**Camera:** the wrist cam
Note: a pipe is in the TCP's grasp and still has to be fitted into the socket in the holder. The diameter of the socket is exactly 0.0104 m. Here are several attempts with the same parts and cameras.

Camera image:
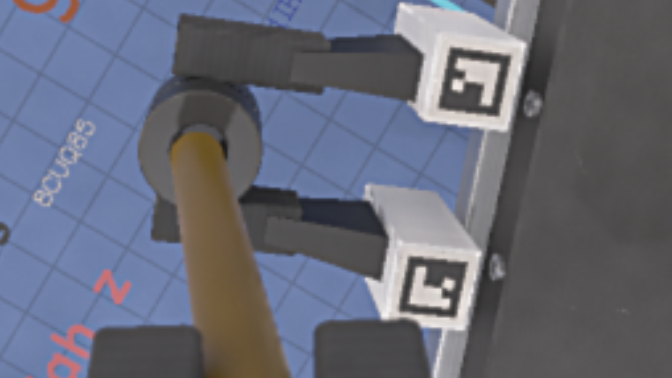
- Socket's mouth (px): (200, 152)

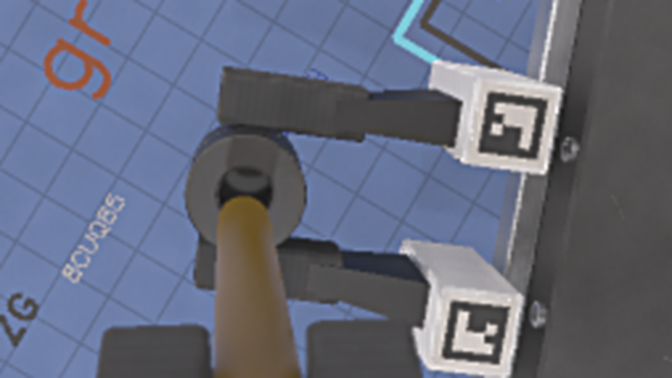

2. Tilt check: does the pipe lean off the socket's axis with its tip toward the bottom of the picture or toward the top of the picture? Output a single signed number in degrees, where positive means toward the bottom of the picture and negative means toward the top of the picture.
+2
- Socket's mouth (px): (245, 195)

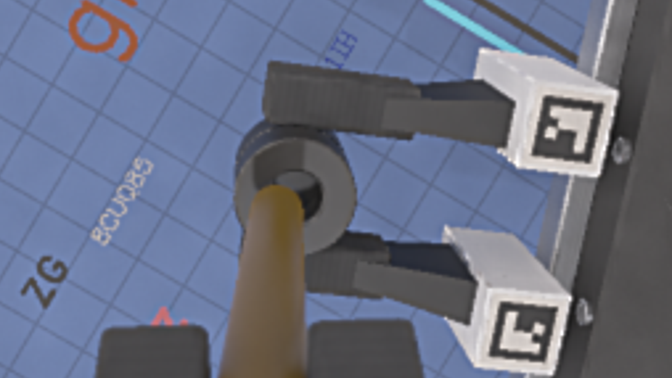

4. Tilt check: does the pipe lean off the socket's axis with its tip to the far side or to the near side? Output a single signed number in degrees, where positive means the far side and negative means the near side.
+6
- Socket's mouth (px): (295, 198)

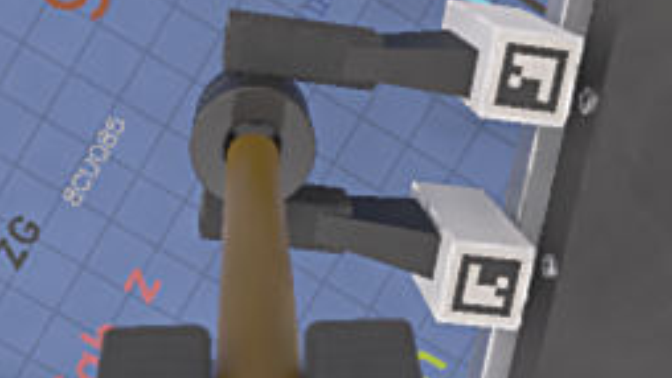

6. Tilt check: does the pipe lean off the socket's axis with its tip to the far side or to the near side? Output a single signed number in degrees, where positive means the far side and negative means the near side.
0
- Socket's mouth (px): (252, 149)

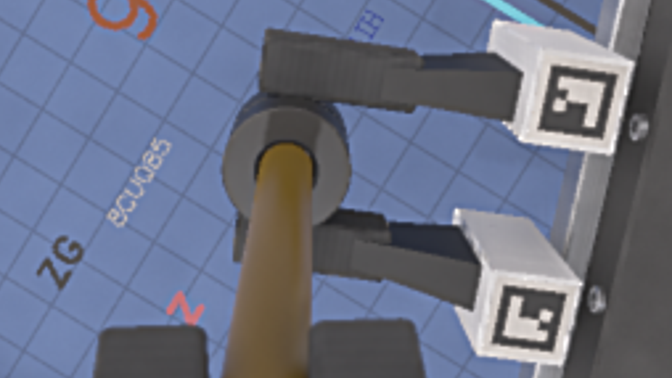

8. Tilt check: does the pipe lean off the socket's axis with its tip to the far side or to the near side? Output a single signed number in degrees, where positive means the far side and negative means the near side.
0
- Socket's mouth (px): (286, 171)

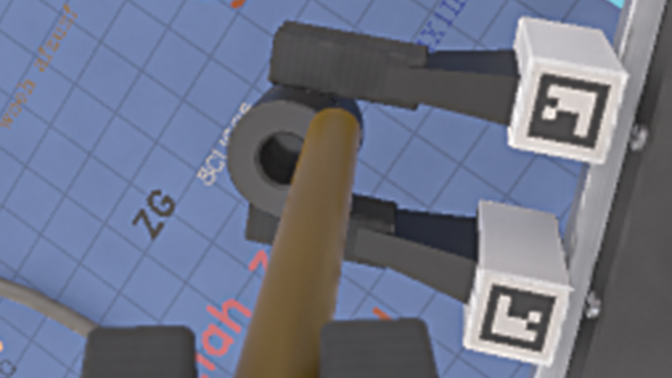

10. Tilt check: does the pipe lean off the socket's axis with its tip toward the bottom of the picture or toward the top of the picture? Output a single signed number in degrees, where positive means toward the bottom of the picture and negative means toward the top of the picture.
-1
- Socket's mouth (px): (284, 161)

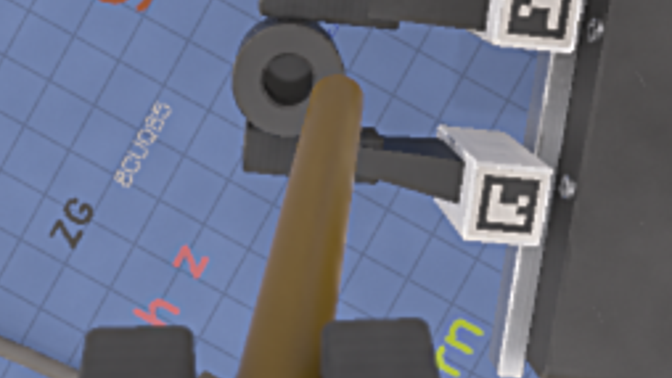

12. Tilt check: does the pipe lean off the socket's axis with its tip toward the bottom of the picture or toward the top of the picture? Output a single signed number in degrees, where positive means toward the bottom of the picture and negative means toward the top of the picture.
-11
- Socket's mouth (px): (288, 81)

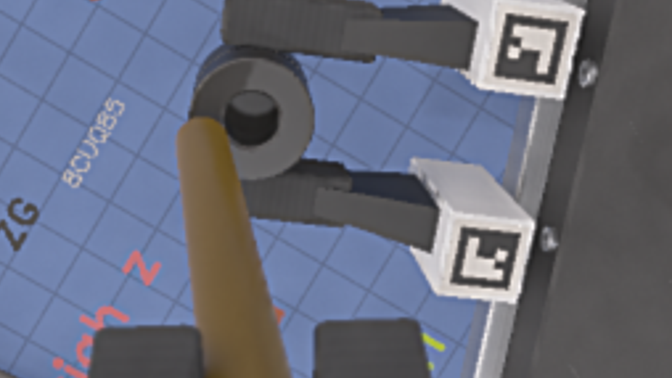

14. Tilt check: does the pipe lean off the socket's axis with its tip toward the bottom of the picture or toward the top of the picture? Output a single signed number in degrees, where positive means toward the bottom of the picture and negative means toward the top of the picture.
-2
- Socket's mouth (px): (251, 120)
